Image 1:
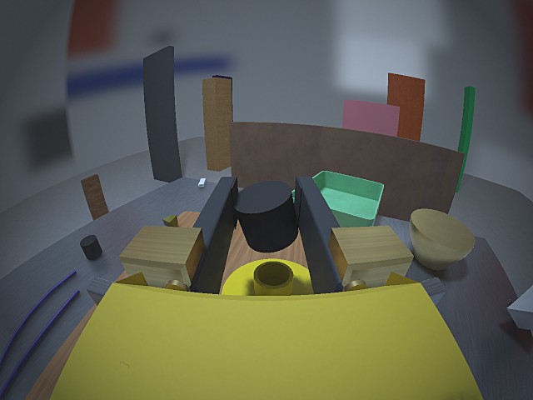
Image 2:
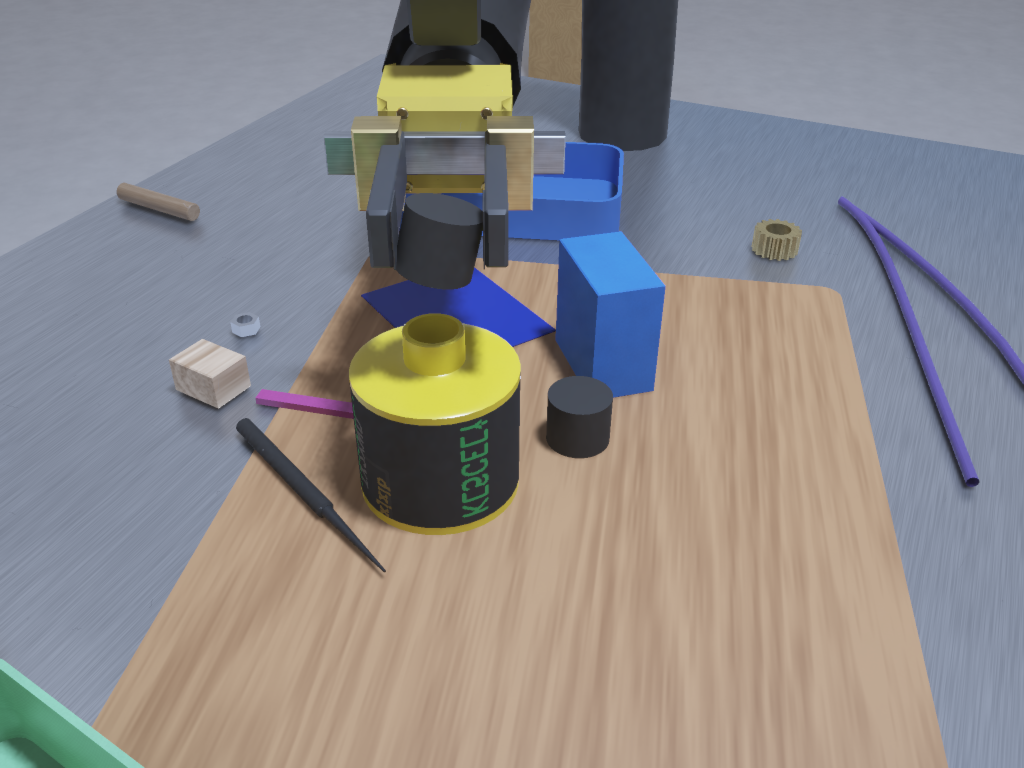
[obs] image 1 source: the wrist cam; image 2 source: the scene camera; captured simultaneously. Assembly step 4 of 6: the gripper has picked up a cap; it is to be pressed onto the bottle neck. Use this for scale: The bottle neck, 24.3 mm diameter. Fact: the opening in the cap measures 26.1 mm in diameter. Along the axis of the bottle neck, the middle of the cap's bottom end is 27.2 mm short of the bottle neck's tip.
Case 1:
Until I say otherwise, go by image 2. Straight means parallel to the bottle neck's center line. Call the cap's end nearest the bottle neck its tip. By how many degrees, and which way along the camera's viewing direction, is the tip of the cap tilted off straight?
5° toward the camera

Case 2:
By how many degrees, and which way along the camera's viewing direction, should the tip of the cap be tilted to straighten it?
5° away from the camera

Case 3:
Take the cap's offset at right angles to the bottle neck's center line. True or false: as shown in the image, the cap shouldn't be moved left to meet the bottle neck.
False

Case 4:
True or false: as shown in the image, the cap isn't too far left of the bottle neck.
True

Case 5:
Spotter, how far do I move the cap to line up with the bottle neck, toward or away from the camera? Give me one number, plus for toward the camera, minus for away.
-3.7 mm

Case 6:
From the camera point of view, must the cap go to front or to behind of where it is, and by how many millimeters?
To behind, 3.7 mm

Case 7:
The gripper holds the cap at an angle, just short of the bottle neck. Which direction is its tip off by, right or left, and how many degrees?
Left, 13 degrees
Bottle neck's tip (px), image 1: (273, 273)
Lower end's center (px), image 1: (272, 233)
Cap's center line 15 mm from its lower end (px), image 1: (266, 211)
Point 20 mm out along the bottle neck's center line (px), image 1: (274, 248)
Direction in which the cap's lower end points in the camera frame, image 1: [0.22, 0.83, 0.51]
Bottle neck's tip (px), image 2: (433, 329)
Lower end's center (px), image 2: (432, 271)
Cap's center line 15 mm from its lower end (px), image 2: (440, 234)
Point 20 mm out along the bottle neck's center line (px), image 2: (431, 284)
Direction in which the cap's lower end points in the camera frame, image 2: [-0.23, 0.85, 0.48]
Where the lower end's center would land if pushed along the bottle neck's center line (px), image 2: (435, 334)
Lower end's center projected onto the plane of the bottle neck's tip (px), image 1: (271, 269)

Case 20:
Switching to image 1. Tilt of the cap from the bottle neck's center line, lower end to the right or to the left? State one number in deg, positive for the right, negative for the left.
13

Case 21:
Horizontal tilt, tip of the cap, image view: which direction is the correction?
Left
